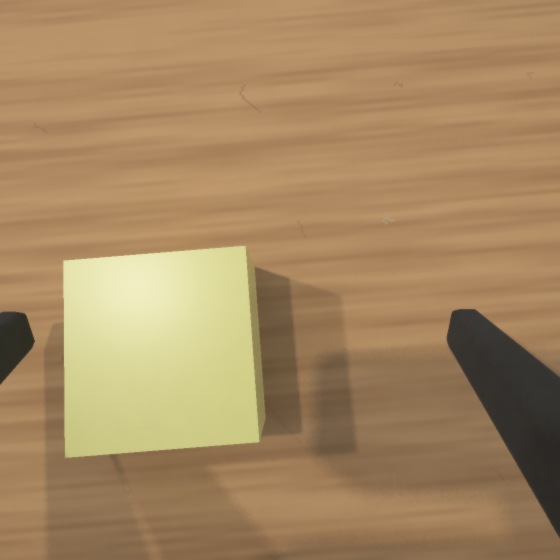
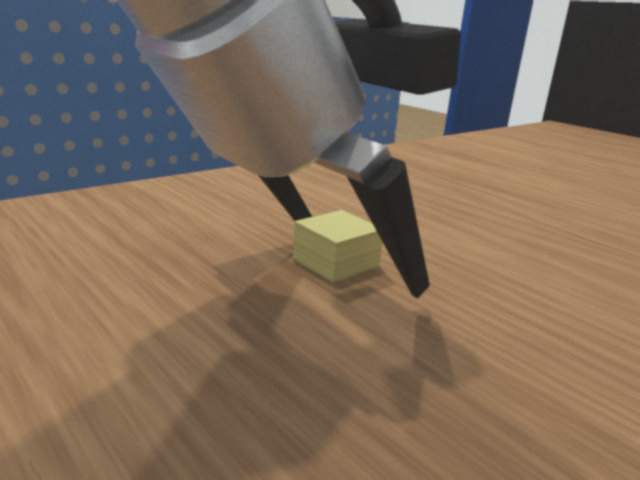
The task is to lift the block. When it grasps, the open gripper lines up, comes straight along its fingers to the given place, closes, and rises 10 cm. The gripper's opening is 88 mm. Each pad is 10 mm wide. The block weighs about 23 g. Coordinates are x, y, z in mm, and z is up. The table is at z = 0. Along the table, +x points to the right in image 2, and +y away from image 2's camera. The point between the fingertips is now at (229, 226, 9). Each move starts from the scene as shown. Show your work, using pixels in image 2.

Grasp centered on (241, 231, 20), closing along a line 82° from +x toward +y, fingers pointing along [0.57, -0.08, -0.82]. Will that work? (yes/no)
Open fingertips: (378, 269) and (383, 207)
Their height above the table: 20 mm
Way in: clear.
The fingers overlap it by 6 mm from their tips.
They meet a corner or a slope.
That's too steep for friction to hold.
Answer: no

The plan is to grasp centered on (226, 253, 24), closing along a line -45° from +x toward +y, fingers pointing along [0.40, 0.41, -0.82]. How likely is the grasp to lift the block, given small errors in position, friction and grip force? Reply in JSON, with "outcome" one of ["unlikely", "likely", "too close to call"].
Open fingertips: (298, 191) and (414, 235)
Their height above the table: 24 mm
Way in: clear.
The fingers overlap it by 2 mm from their tips.
They meet a corner or a slope.
That's too steep for friction to hold.
Answer: {"outcome": "unlikely"}

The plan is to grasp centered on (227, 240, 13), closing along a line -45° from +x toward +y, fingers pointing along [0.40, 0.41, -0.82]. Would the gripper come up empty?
Open fingertips: (298, 214) and (416, 265)
Their height above the table: 13 mm
Way in: clear.
The fingers overlap it by 15 mm from their tips.
Width at the pads: 34 mm
Once gripped, the pads press on it about 5° from head-on.
Weight: about 23 g
Center of mass: (337, 244)
The pads can hold that.
Answer: No.

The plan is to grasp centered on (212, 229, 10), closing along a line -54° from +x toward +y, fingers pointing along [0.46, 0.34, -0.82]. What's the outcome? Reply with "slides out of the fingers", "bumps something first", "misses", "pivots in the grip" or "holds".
Open fingertips: (282, 222) and (381, 283)
Their height above the table: 10 mm
Way in: clear.
The fingers overlap it by 17 mm from their tips.
Width at the pads: 34 mm
Once gripped, the pads press on it head-on.
Weight: about 23 g
Center of mass: (337, 244)
The pads can hold that.
Answer: holds

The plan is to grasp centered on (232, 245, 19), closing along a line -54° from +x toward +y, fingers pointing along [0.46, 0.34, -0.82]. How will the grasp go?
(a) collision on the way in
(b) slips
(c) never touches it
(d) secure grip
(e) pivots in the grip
Open fingertips: (316, 200) and (419, 253)
Their height above the table: 19 mm
Way in: clear.
The fingers overlap it by 7 mm from their tips.
Width at the pads: 33 mm
Once gripped, the pads press on it head-on.
Weight: about 23 g
Center of mass: (337, 244)
The pads can hold that.
Answer: d
